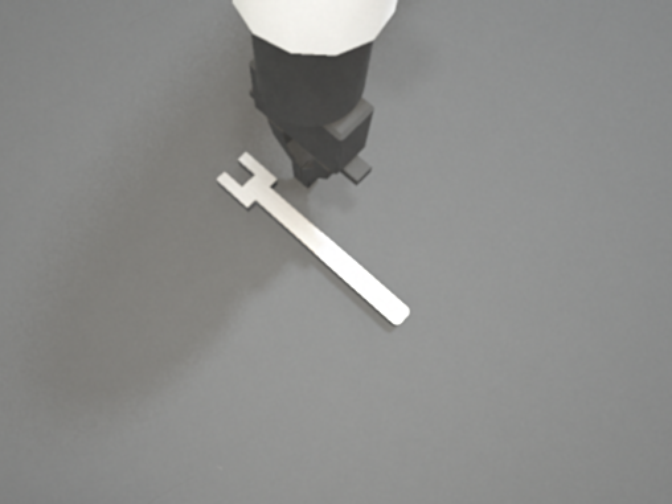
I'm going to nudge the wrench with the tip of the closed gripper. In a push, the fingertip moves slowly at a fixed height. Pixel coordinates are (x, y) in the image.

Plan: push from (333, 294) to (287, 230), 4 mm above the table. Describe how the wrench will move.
It slides along with almost no turn.
